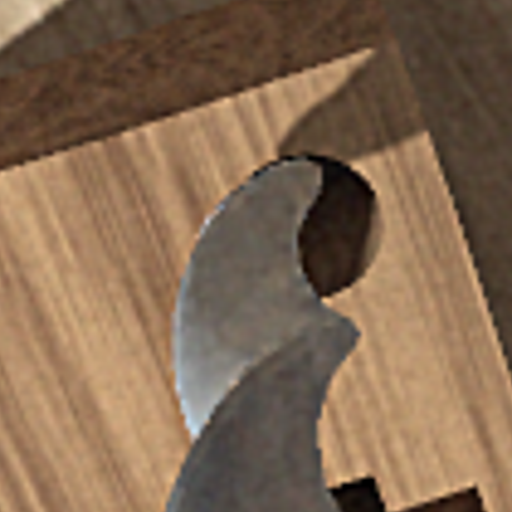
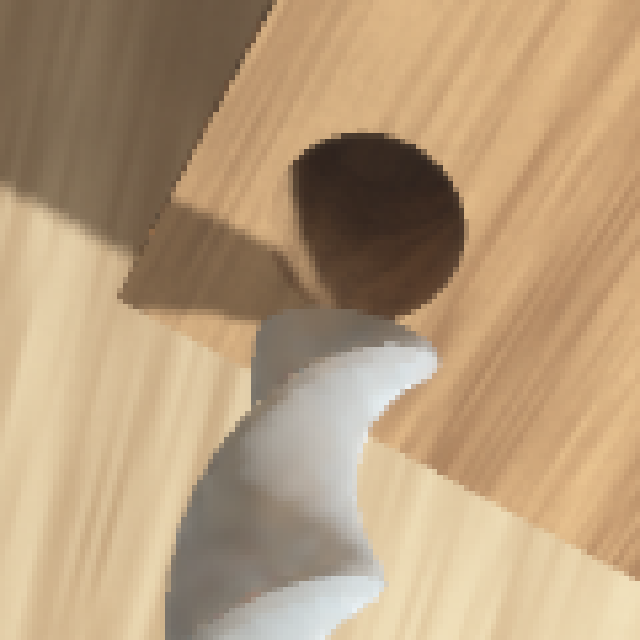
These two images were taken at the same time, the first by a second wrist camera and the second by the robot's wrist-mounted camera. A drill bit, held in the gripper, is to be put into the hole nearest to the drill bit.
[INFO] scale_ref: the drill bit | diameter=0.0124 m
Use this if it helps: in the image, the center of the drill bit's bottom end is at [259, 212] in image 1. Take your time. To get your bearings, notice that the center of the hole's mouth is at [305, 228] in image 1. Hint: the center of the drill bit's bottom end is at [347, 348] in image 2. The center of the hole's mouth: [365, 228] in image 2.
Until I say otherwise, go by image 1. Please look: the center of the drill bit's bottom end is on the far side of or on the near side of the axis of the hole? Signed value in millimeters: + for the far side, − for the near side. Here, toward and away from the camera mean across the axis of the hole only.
-4.5
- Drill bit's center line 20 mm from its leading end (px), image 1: [264, 311]
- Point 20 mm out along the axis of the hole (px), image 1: [317, 325]
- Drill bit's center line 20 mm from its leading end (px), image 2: [306, 480]
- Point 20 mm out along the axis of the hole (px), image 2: [328, 345]
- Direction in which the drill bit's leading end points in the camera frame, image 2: [0.18, -0.50, 0.85]
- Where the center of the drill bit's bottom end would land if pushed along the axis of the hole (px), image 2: [359, 308]
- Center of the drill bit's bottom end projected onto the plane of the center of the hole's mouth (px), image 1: [258, 183]
